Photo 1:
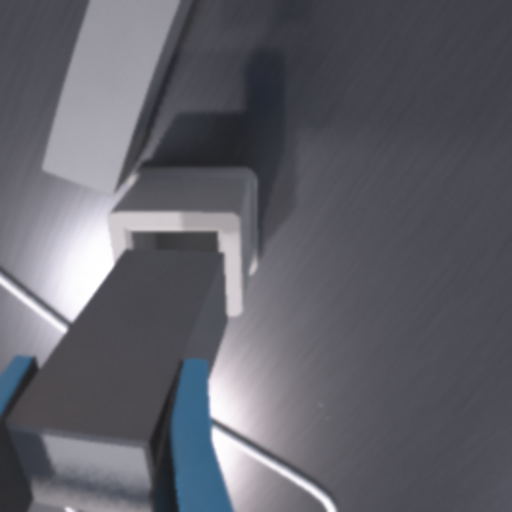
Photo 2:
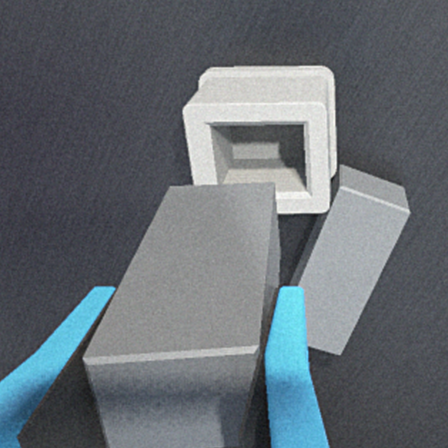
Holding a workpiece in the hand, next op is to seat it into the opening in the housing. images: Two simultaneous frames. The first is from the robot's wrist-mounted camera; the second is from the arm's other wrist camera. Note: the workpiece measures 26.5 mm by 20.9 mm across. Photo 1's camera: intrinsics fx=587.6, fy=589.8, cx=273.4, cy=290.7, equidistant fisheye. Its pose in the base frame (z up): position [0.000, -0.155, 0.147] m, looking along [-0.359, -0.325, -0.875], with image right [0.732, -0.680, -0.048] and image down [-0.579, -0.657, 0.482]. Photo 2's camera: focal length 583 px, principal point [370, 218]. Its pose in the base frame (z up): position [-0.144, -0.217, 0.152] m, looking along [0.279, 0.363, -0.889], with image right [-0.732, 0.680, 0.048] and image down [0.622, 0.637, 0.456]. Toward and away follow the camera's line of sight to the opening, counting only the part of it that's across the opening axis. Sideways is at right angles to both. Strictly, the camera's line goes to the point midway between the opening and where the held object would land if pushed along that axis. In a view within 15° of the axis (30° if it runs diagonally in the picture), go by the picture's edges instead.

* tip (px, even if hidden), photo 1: [177, 284]
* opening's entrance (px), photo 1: [175, 265]
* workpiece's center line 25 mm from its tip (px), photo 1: [151, 338]
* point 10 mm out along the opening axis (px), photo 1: [168, 280]
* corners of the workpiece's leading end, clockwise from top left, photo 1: [129, 250], [222, 253], [225, 318], [137, 312]
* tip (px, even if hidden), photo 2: [227, 219]
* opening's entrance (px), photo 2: [259, 161]
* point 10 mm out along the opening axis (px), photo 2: [255, 174]
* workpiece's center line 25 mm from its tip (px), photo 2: [215, 267]
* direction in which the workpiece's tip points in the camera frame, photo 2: [-0.11, -0.44, 0.89]
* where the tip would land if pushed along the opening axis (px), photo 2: [241, 182]
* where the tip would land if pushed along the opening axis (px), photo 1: [193, 246]
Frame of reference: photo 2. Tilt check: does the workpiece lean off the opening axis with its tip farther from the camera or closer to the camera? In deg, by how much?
2° farther
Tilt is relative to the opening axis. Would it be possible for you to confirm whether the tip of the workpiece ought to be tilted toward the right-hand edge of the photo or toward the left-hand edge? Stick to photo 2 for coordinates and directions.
It ought to be tilted toward the right-hand edge.
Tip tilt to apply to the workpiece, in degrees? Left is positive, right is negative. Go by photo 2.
-3°
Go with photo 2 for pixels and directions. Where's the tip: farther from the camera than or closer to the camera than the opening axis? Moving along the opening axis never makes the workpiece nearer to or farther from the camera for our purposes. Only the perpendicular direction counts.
farther
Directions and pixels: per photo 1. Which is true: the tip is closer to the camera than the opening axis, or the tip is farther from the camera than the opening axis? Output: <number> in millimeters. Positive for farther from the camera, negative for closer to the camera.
-8
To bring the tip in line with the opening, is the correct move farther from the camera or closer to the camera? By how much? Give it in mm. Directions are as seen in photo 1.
8 mm farther
